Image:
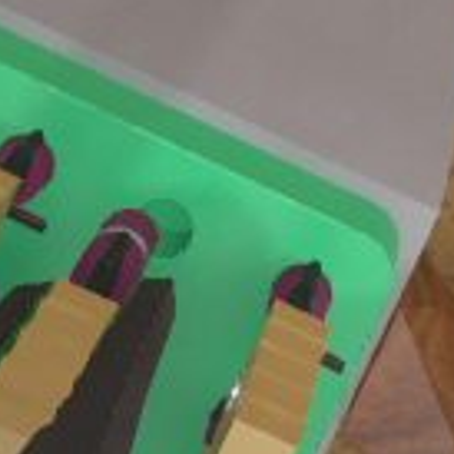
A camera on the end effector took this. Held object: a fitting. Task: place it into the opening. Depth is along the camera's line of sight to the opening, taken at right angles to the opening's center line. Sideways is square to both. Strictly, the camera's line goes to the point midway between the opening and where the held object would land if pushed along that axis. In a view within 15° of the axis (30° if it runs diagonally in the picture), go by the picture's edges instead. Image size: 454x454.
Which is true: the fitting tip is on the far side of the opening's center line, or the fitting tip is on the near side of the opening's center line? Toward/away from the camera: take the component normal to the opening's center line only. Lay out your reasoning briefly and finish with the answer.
Tip at [130, 235], opening at [162, 230]
Gap along the axis ≈ 1.0 mm
Pushed straight in, it lands at [133, 230]
Its miss has a component of 16.6 px to the far side
Scale that way ≈ 7.11 px/mm
Offset = 16.6 / 7.11 = 2.3 mm
Answer: Far side

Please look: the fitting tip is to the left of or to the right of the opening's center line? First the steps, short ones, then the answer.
Tip at [130, 235], opening at [162, 230]
Gap along the axis ≈ 1.0 mm
Pushed straight in, it lands at [133, 230]
Its miss has a component of 24.5 px left
Scale that way ≈ 7.14 px/mm
Offset = 24.5 / 7.14 = 3.4 mm
Answer: Left

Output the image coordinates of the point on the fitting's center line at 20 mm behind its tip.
[65, 341]

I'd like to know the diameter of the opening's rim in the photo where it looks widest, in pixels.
60

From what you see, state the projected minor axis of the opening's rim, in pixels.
59

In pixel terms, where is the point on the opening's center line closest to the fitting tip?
[160, 234]
